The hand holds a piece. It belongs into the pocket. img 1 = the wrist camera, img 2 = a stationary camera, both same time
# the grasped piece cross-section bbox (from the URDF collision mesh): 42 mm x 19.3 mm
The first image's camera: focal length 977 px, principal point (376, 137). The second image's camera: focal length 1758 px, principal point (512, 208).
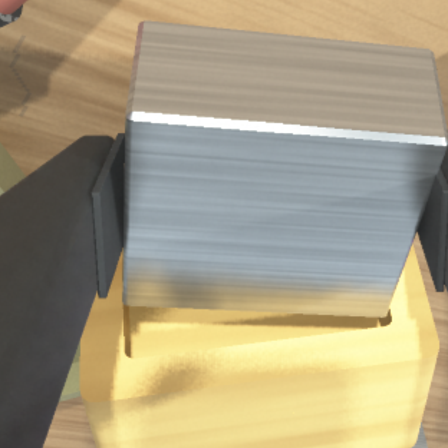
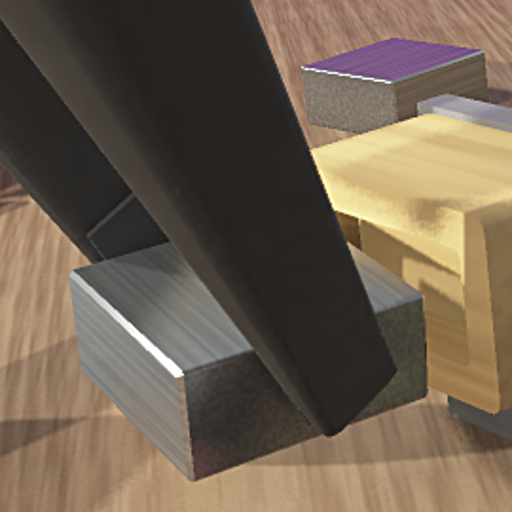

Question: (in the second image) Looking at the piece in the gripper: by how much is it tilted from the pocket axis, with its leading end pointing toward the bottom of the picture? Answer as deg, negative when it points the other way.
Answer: 3
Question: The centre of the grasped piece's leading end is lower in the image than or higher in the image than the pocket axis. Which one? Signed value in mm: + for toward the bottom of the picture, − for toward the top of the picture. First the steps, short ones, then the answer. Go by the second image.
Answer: Leading end at (361, 296), pocket at (383, 280)
Gap along the axis ≈ 4.3 mm
Pushed straight in, it lands at (381, 289)
Its miss has a component of 7.6 px toward the bottom of the picture
Scale that way ≈ 5.9 px/mm
Offset = 7.6 / 5.9 = 1.3 mm
=> 1.3
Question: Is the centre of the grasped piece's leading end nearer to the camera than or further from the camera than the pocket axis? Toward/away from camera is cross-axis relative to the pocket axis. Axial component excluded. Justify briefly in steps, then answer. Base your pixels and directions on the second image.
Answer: The second image: leading end at (361, 296), pocket at (383, 280)
The first image: leading end at (258, 265), pocket at (255, 288)
Let g be the gap along the axis, d the offset away from the second image's camera, and s the offset downward in the second image
s ≈ 1.3 mm
In the second image it looks 4.4 mm out along the axis: 0.84 g + 0.54 d = 4.4
In the first image it looks 0.5 mm across the axis (right is positive): 0.86 d - 0.51 s = 0.5
Solving: g = 4.4 mm, d = 1.4 mm
=> Further
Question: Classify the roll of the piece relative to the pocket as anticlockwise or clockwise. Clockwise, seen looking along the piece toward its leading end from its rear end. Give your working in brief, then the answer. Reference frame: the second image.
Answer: Across its leading end, its midline runs from (358, 249) to (364, 343)
Matched to the pocket, that would run from (355, 247) to (367, 345)
So it's rolled about 7° clockwise
=> Clockwise
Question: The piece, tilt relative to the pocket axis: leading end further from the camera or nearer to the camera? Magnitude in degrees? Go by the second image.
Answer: Nearer, 6 deg
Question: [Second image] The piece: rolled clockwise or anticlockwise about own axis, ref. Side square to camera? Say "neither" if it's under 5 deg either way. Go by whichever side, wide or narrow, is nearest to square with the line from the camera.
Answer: Clockwise
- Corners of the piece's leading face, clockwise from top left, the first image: (137, 215), (373, 230), (381, 316), (127, 304)
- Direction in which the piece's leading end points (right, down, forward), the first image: [-0.19, 0.68, 0.70]
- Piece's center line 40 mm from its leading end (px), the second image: (141, 368)
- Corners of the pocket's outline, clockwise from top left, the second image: (302, 199), (459, 250), (470, 368), (316, 307)
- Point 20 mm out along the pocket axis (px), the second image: (285, 317)
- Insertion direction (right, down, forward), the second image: [0.75, -0.27, 0.61]
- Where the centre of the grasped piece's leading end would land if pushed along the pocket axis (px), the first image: (258, 279)
